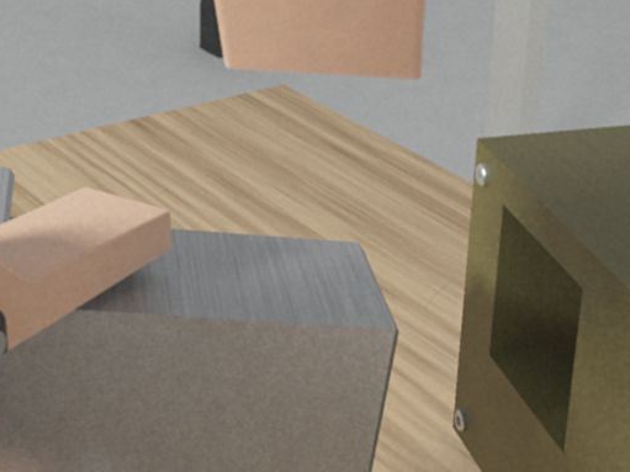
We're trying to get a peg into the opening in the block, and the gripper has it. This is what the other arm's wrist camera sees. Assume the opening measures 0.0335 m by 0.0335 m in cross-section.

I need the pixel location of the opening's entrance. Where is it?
(532, 324)
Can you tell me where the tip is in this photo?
(365, 365)
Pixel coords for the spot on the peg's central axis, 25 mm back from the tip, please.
(228, 358)
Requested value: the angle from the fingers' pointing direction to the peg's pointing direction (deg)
50
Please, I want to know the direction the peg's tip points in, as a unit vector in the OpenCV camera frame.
[0.97, 0.11, 0.23]
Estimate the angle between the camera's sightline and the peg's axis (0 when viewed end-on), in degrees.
75
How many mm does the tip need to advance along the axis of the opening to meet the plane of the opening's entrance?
32.5 mm
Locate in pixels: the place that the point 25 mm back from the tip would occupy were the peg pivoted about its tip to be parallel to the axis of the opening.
(229, 384)
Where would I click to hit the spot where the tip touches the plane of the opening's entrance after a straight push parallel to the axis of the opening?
(529, 342)
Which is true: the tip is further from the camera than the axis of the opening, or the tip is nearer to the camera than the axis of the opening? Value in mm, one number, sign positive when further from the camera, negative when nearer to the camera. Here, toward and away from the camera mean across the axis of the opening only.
+2.4
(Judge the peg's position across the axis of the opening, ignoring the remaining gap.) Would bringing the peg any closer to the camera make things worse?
No
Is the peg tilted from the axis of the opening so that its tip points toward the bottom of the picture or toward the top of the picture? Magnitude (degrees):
10° down
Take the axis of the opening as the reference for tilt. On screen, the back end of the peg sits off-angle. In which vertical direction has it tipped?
Up
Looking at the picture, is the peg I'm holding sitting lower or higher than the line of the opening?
lower
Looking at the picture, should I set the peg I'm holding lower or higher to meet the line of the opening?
higher
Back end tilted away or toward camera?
away
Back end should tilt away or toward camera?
toward
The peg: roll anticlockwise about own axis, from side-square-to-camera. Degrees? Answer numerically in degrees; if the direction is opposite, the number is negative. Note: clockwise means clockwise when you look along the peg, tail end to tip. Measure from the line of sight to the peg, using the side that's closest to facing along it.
-30
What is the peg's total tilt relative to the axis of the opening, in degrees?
11
